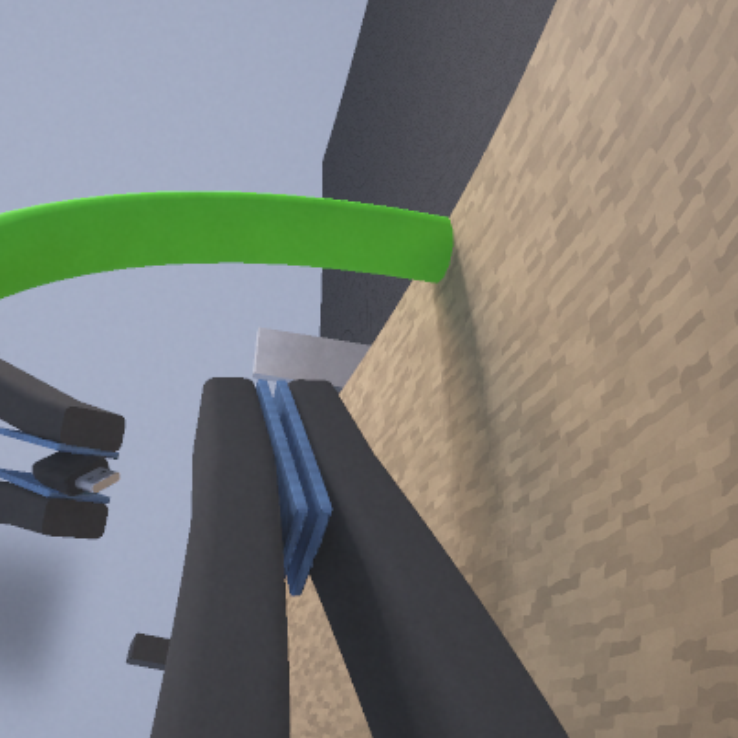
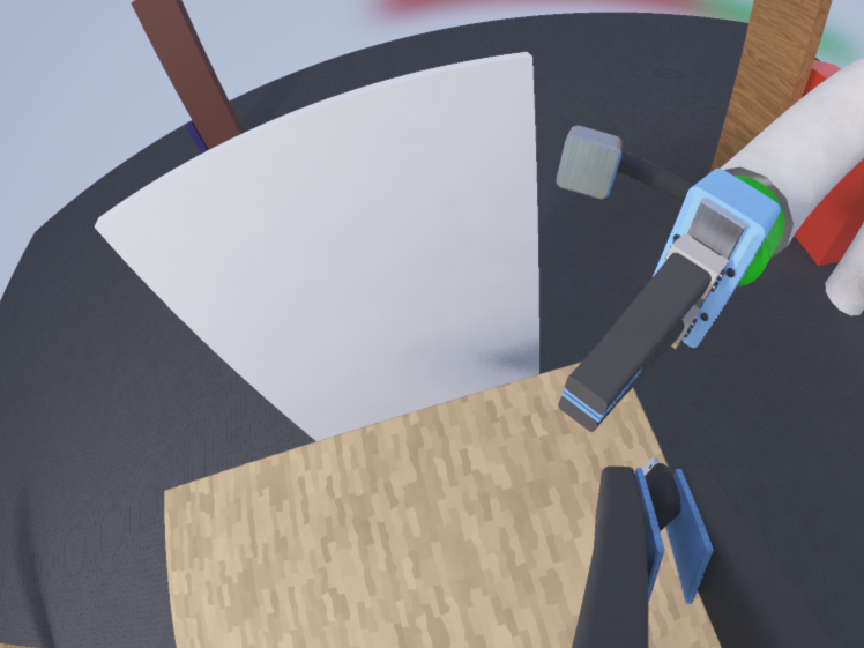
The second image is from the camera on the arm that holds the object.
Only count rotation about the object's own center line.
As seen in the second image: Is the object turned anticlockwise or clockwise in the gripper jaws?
Clockwise
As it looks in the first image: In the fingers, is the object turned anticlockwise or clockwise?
Anticlockwise
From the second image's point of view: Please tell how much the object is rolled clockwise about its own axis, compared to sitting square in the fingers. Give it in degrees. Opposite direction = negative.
+31.4
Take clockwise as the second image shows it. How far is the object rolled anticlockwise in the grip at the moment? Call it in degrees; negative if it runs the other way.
-31.4
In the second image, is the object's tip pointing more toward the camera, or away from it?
Away
